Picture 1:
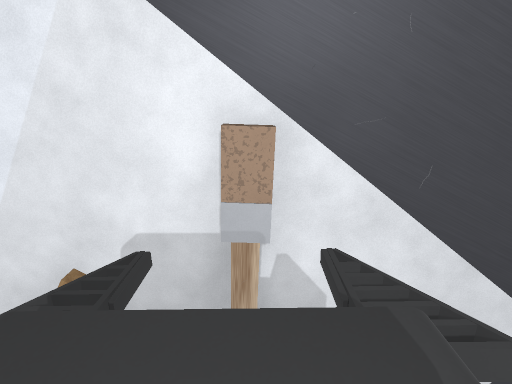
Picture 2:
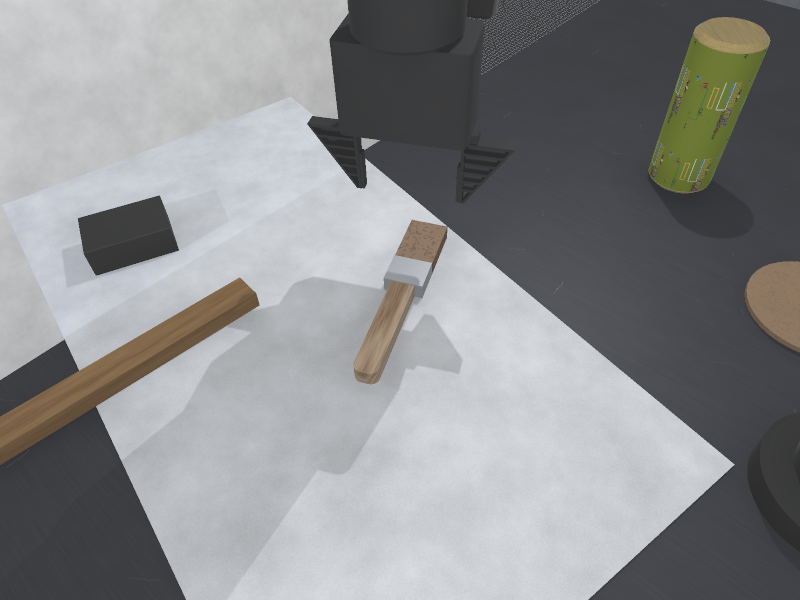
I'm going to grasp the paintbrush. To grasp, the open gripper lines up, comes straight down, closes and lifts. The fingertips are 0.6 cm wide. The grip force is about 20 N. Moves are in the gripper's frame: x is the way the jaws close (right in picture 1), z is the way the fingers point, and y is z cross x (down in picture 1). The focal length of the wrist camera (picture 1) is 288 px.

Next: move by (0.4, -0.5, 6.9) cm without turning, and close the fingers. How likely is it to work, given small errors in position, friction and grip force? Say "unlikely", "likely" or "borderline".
likely

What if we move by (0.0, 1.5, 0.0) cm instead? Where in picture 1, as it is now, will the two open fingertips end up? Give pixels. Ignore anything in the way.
(156, 290) and (318, 288)

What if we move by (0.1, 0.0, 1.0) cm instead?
(162, 245) and (316, 242)
